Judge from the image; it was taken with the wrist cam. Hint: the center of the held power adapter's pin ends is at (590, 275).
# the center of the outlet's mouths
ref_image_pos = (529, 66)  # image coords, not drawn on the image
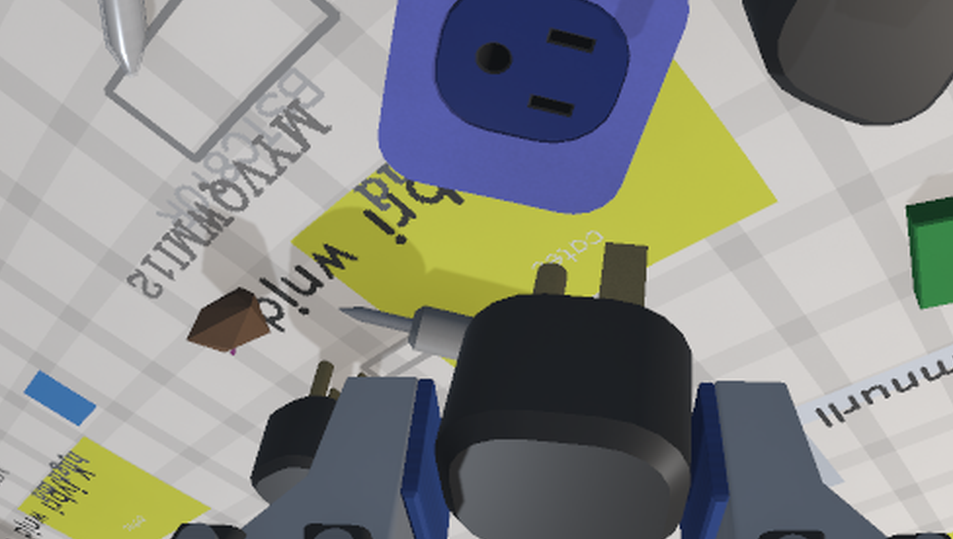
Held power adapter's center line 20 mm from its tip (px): (577, 370)
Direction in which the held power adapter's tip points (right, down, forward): [0.11, -0.80, 0.59]
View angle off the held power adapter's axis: 41.3°
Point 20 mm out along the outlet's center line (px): (518, 130)
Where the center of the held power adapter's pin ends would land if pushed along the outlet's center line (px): (593, 180)
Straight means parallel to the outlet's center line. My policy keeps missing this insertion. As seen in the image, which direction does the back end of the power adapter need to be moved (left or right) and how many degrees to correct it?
Right, 4.2 degrees
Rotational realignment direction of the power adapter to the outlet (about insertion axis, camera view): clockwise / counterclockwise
clockwise
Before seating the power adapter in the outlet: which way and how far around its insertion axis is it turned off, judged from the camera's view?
counterclockwise 14.5°
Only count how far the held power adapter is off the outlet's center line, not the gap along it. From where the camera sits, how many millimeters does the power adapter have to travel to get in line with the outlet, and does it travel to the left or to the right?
12.2 mm, to the left
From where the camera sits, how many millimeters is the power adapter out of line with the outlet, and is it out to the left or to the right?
12.2 mm, to the right
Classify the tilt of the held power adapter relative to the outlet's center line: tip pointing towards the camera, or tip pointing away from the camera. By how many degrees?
0.8° away
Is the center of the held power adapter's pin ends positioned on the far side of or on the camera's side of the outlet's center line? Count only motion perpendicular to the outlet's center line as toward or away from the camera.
Far side
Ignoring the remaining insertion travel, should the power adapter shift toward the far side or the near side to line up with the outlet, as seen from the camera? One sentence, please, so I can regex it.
It should shift toward the near side.
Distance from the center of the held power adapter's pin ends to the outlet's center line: 25.1 mm
